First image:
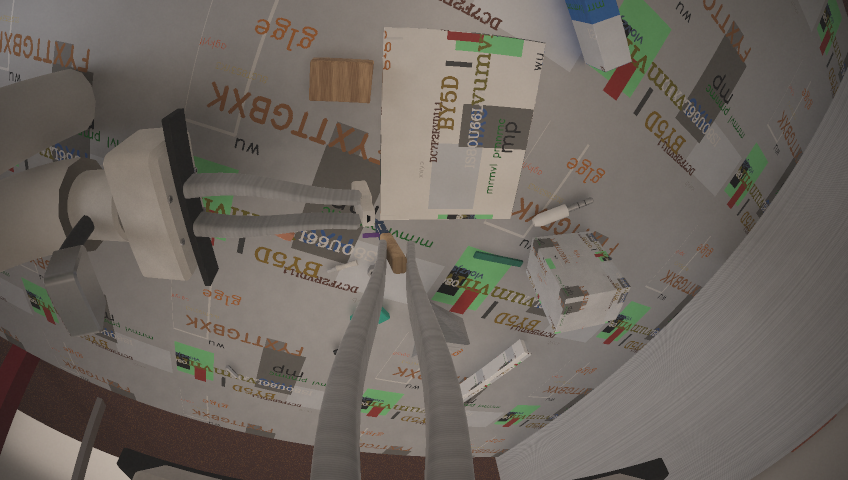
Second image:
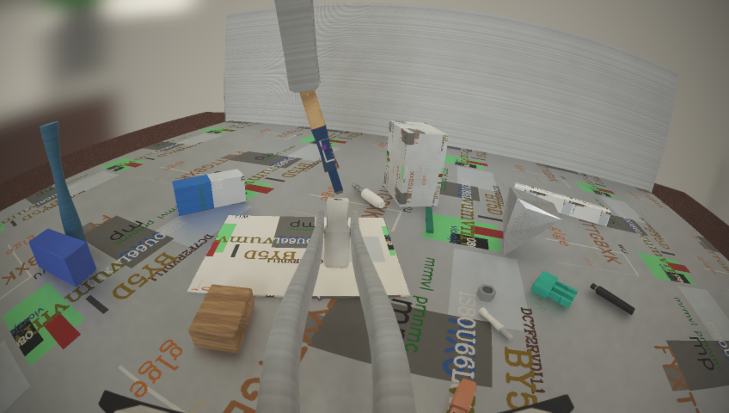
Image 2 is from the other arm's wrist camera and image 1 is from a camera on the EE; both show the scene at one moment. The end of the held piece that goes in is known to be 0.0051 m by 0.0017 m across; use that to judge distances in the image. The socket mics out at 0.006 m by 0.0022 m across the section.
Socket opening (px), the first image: [368, 218]
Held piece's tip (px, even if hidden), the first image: [376, 221]
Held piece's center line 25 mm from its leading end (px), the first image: [382, 232]
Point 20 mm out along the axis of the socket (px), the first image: [375, 237]
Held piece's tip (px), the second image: [339, 193]
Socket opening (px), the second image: [337, 199]
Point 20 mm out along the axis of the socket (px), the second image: [339, 163]
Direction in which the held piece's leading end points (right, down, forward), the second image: [0.28, 0.90, 0.33]
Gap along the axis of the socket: 2.5 mm
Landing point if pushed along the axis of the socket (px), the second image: [339, 197]
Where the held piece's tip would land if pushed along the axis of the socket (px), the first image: [375, 219]
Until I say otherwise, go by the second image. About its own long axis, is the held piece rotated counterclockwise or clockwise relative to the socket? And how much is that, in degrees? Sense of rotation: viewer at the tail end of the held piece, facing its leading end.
Hard to tell from this view: probably between 11° clockwise and 19° counterclockwise. A closer look or another angle would help.
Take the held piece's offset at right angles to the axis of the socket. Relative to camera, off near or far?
Far
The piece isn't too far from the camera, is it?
Yes, it is.
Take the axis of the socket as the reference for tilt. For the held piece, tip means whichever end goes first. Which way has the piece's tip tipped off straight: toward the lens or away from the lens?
Away from the lens, by 5°.
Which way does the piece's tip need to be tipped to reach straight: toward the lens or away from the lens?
Toward the lens, by 5°.
